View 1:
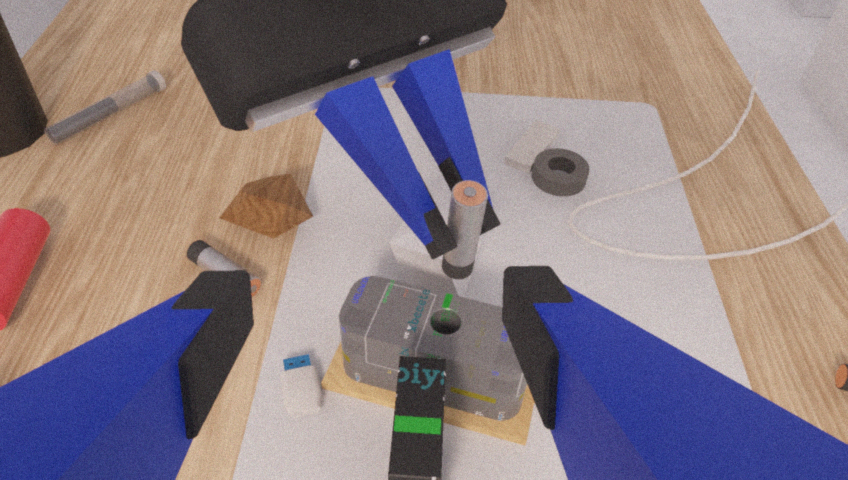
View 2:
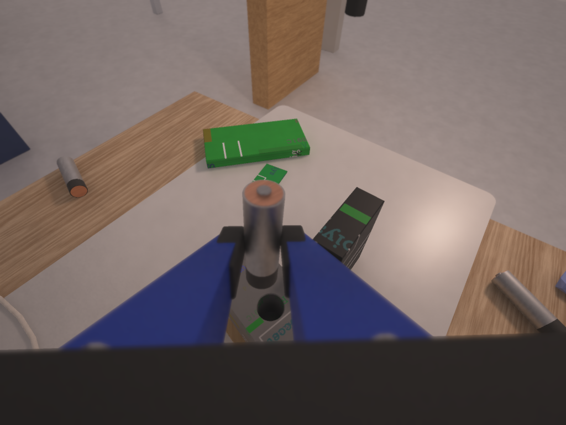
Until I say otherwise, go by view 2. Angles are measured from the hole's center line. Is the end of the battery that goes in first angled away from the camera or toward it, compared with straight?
toward
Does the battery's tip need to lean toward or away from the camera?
It needs to lean away from the camera.
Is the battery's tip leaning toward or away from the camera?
It's leaning toward the camera.
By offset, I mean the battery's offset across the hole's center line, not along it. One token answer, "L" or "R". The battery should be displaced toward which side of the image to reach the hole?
R
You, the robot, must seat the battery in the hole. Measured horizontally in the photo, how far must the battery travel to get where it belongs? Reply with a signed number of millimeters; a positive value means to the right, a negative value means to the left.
+3.6 mm
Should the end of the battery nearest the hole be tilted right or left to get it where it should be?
right
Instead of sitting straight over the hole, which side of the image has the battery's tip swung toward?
Left
